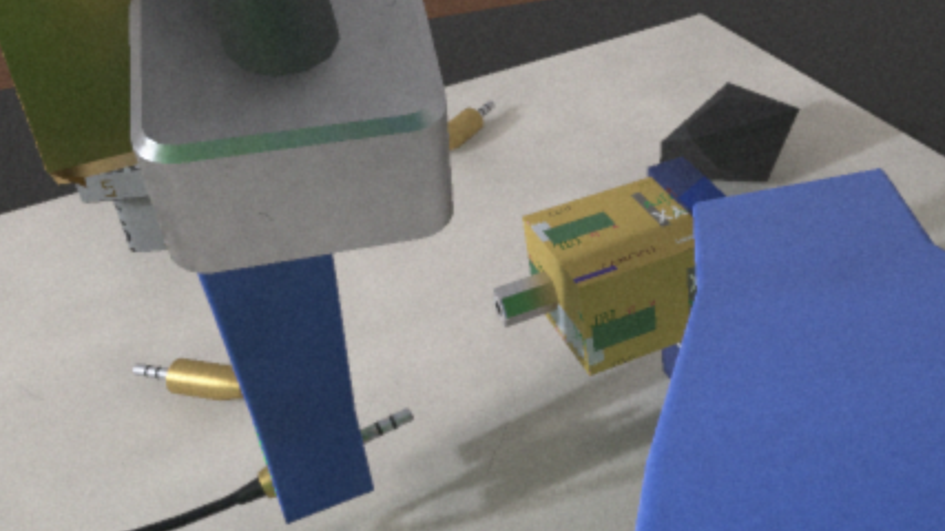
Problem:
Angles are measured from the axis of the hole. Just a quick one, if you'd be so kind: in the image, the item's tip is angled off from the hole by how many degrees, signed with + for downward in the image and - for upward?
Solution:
-6°
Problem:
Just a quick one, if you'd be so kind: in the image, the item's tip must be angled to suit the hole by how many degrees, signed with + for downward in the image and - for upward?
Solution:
+6°
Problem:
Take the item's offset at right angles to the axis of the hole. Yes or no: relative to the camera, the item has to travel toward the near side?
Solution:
Yes
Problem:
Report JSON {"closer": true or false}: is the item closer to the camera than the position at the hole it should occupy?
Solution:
{"closer": false}
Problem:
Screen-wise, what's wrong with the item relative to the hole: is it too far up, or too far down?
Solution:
It's too far down on the screen.
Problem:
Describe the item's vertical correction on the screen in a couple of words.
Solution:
Move it up
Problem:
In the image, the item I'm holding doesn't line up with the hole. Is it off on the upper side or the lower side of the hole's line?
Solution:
lower
